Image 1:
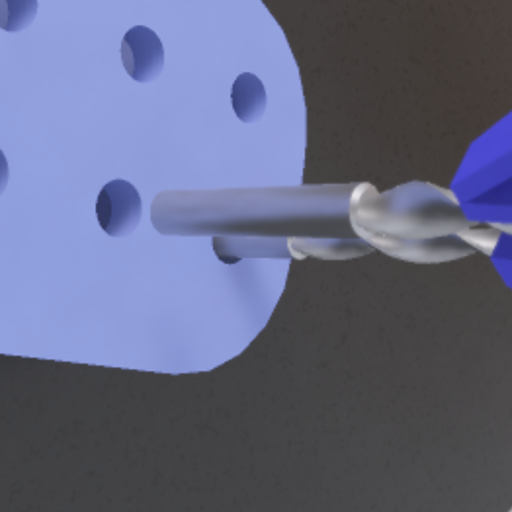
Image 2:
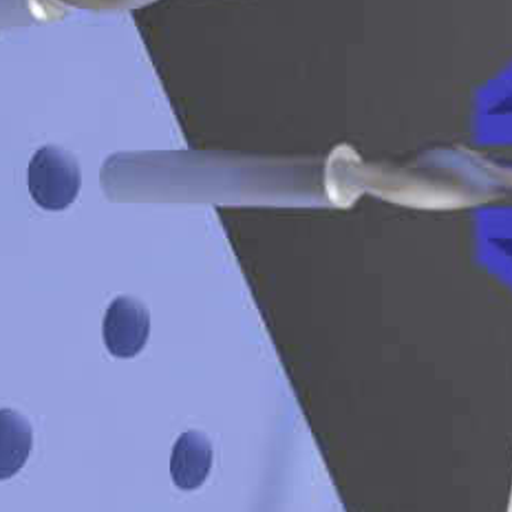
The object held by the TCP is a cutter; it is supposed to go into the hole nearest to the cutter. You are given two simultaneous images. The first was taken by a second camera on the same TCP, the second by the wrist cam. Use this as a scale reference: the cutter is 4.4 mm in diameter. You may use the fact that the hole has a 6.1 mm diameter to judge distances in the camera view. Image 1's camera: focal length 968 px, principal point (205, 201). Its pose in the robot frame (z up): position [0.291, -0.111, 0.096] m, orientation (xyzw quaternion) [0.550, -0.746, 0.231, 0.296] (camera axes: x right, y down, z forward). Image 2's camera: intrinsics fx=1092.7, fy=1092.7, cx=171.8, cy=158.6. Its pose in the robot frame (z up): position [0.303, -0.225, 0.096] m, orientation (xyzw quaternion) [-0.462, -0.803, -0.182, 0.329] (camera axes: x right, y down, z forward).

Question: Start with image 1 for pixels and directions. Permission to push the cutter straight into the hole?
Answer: Yes. It's lined up and straight, so slide it straight in.
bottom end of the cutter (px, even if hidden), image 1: (164, 212)
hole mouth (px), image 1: (119, 208)
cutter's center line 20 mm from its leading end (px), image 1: (326, 211)
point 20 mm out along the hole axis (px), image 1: (263, 205)
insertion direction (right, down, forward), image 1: [-0.70, 0.02, 0.72]
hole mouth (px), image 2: (54, 177)
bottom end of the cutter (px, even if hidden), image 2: (116, 177)
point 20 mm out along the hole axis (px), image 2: (216, 177)
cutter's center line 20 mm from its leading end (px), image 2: (299, 176)
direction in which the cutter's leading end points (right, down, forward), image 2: [-0.70, 0.02, 0.72]
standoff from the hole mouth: 7.5 mm
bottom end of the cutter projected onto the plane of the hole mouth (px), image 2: (61, 177)
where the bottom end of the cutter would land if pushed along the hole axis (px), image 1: (115, 213)
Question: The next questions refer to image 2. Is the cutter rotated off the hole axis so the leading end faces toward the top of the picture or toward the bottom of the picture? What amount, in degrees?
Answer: 0°
